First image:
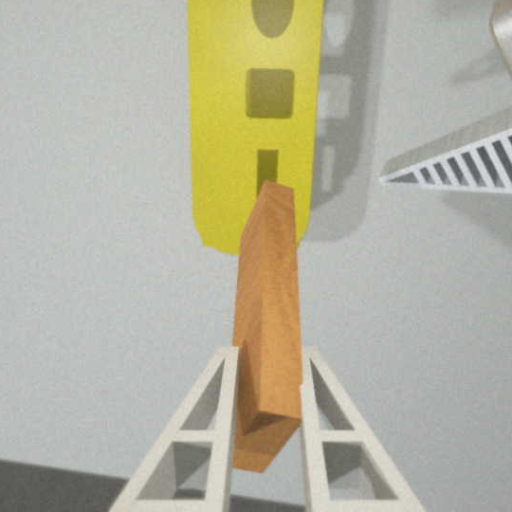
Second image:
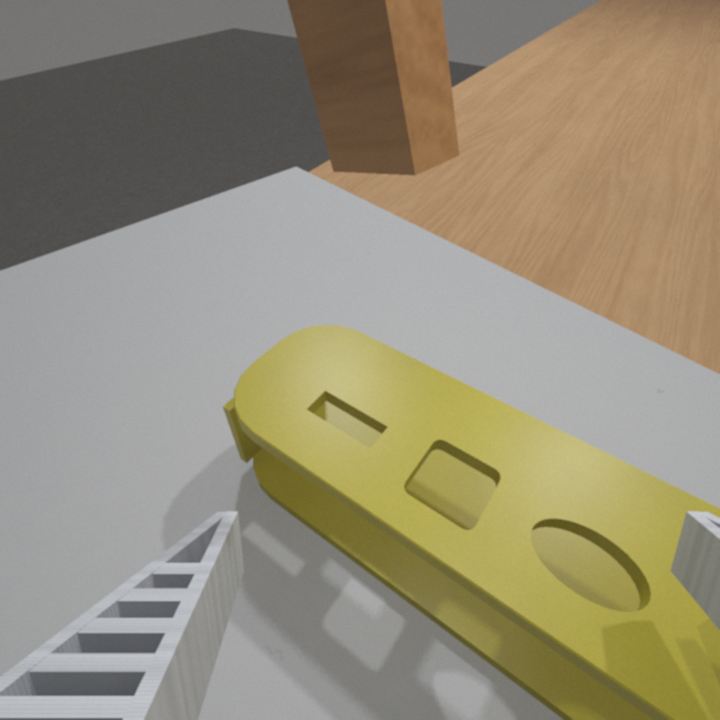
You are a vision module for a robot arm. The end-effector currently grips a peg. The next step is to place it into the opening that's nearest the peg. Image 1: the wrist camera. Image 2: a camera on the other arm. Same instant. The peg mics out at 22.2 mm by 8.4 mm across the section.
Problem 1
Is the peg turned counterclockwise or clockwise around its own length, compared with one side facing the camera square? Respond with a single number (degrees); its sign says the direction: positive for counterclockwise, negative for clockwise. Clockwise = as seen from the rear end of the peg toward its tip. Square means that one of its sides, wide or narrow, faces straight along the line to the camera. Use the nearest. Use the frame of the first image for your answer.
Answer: -19.0

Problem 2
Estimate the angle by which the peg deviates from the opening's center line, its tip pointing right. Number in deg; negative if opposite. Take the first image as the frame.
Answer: 1.1

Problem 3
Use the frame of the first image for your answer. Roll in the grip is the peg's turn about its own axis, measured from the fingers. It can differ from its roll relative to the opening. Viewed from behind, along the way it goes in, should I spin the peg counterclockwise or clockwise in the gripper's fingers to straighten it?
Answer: counterclockwise

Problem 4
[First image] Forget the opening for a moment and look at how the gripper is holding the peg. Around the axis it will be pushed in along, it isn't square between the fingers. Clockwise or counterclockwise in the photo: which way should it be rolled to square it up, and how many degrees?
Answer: counterclockwise, 20.0 degrees

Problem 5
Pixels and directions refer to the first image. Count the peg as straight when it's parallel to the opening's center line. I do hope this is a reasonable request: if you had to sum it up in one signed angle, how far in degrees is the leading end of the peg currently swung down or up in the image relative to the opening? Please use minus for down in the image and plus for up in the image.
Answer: +18.7°

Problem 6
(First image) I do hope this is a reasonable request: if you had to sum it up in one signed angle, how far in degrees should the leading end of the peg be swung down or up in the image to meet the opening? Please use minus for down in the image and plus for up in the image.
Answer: -18.7°

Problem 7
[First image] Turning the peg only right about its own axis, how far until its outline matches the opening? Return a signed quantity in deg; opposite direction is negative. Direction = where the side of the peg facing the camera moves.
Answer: -18.3

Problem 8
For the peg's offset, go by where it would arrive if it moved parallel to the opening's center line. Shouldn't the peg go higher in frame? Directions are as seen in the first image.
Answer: No
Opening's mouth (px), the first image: [267, 175]
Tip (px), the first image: [266, 213]
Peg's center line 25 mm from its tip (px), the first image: [264, 274]
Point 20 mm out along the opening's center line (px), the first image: [267, 189]
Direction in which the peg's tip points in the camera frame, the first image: [0.01, -0.65, 0.76]
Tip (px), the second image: [390, 164]
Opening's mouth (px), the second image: [346, 417]
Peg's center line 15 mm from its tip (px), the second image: [368, 53]
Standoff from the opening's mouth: 73.1 mm
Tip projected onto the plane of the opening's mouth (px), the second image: [374, 429]
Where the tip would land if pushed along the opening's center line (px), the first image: [264, 155]

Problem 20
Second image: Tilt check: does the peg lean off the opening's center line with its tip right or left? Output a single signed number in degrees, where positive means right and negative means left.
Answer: 15.0

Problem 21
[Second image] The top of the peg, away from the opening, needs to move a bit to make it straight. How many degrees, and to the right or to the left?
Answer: 15.0° to the right
